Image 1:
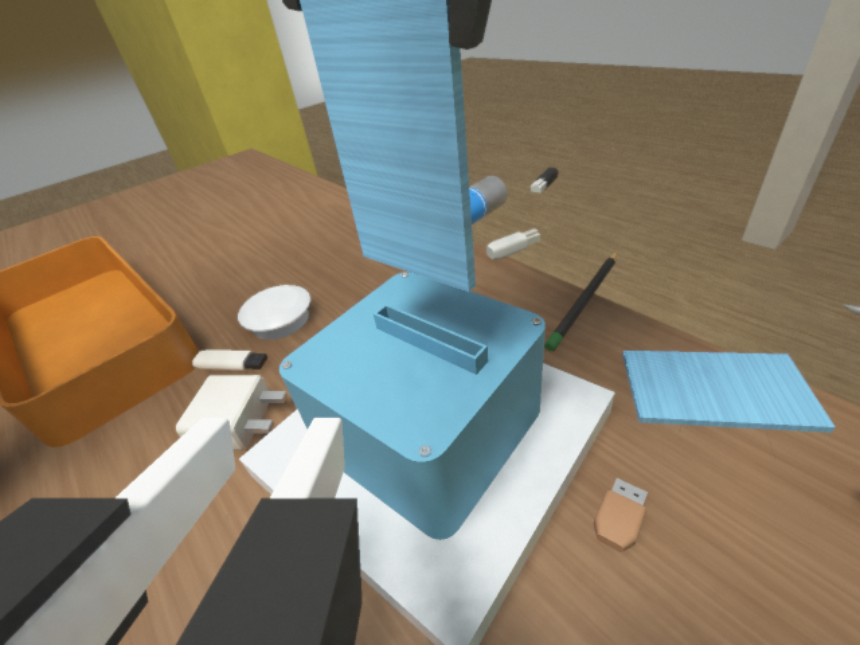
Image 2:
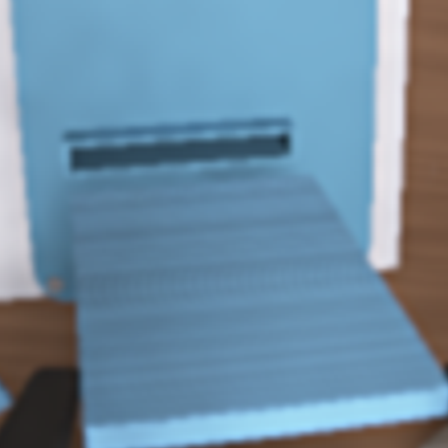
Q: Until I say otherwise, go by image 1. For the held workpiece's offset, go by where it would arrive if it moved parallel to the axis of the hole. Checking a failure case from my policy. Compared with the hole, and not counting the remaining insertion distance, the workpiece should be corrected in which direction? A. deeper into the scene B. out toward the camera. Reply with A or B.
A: A
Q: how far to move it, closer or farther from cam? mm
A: farther, 1.5 mm
